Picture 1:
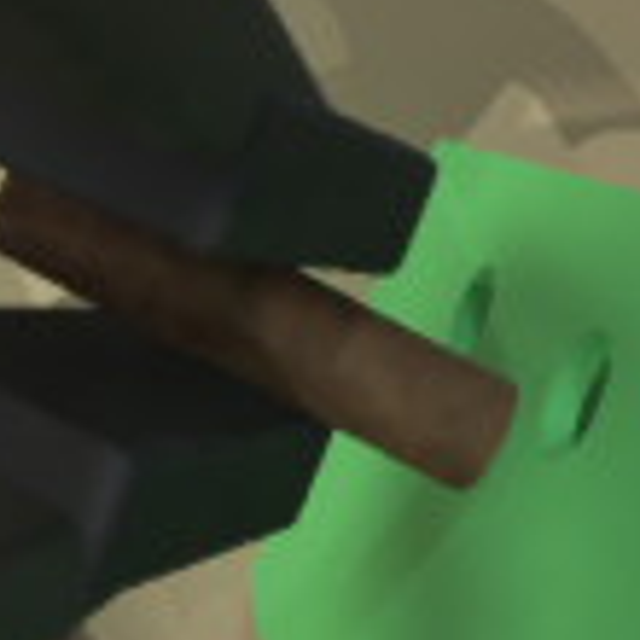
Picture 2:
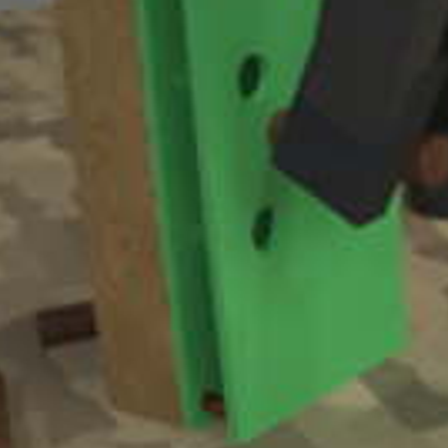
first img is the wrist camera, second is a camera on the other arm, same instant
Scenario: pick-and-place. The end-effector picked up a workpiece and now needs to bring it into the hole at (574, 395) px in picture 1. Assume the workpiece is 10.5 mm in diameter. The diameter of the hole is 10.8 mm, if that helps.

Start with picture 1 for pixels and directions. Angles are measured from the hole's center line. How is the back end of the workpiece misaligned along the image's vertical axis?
Tilted up
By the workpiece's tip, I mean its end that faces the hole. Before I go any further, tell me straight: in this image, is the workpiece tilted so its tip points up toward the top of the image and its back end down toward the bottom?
No
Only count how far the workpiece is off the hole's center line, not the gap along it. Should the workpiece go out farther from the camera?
No
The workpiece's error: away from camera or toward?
Away from the camera.
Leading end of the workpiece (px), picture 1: [483, 436]
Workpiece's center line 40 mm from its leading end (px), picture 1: [64, 217]
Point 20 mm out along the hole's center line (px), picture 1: [335, 298]
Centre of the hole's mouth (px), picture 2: [253, 77]
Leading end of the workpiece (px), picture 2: [284, 130]
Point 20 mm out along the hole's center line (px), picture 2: [324, 85]
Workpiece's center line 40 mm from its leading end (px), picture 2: [417, 156]
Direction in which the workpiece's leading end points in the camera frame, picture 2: [-0.77, -0.26, 0.58]
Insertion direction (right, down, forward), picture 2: [-0.83, -0.22, 0.51]
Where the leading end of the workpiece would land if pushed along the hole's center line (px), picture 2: [281, 130]
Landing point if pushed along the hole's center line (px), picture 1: [490, 439]
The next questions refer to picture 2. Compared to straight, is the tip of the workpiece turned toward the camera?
No
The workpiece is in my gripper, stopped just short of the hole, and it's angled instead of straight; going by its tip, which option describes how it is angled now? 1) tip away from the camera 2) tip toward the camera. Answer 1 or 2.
1
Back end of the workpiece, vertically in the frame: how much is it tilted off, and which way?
2°, down
